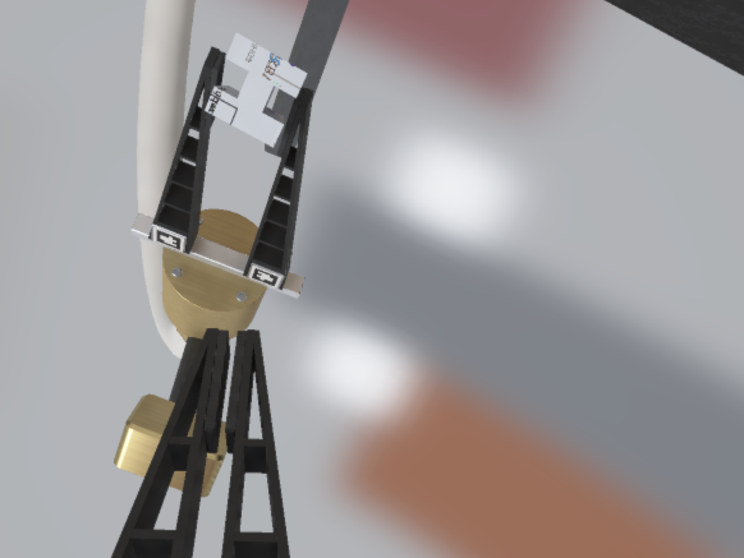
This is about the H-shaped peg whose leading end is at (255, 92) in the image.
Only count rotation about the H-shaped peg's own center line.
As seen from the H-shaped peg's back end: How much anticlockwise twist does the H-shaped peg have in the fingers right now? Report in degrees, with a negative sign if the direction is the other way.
6
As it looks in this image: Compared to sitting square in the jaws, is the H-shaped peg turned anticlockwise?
no
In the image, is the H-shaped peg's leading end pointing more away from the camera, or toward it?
toward
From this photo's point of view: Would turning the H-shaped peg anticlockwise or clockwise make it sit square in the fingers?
anticlockwise
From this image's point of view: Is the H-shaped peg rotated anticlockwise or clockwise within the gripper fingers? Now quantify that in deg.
6° clockwise
